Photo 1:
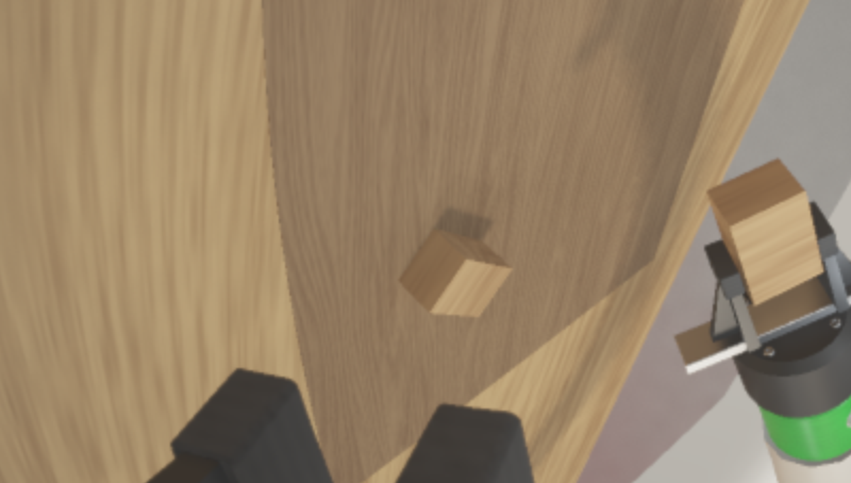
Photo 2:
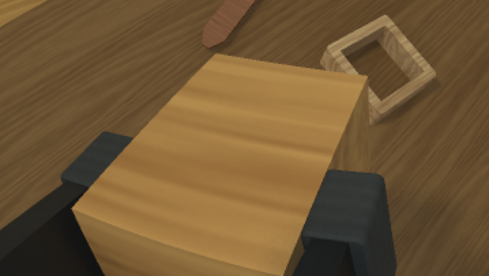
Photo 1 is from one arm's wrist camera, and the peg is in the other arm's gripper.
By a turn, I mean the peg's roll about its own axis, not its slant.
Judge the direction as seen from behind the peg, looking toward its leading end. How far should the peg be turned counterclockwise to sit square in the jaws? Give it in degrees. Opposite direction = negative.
4
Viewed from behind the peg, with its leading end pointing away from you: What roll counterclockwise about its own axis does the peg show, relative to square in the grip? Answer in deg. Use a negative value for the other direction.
-4
